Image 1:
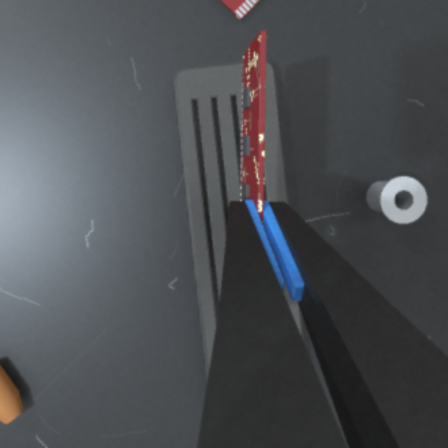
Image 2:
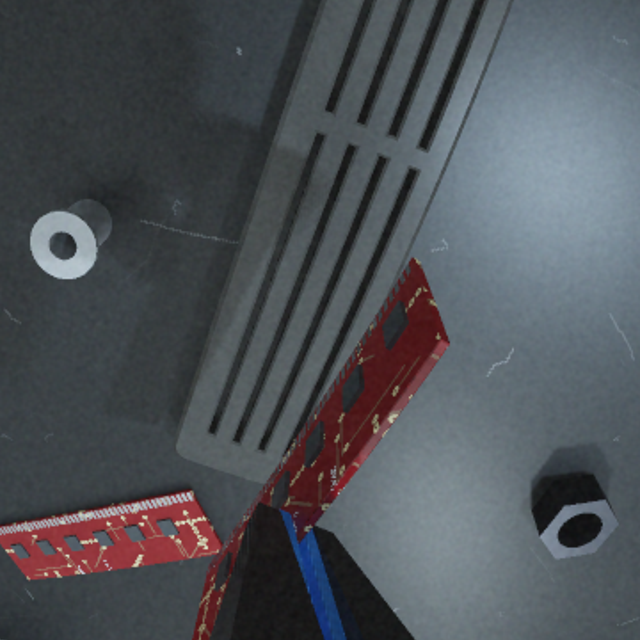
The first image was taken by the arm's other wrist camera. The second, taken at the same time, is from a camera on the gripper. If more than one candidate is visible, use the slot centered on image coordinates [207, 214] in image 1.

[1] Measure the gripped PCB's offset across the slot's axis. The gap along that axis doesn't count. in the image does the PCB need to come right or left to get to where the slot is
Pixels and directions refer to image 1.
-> left
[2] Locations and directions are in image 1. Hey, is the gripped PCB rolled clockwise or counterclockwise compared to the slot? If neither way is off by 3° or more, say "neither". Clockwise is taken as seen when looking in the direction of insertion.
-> Clockwise
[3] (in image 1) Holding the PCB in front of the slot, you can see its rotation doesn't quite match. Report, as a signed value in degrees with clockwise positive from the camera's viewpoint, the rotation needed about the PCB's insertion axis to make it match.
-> -7 degrees
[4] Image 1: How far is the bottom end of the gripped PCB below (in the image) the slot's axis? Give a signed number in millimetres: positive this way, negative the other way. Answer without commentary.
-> -8
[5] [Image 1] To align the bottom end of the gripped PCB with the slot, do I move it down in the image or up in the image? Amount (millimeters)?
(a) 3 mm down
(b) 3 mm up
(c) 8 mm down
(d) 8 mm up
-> c
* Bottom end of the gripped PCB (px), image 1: (242, 201)
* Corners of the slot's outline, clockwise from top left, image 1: (192, 104), (197, 104), (222, 323), (217, 324)
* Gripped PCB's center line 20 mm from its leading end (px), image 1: (252, 206)
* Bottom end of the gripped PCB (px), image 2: (297, 441)
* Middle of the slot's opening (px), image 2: (344, 331)
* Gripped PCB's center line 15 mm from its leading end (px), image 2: (293, 488)
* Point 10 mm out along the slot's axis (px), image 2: (345, 349)
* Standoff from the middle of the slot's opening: 43 mm
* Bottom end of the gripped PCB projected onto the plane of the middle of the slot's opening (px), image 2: (305, 345)
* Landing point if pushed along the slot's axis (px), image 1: (225, 193)
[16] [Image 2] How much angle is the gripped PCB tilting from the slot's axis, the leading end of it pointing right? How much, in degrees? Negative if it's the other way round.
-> 0
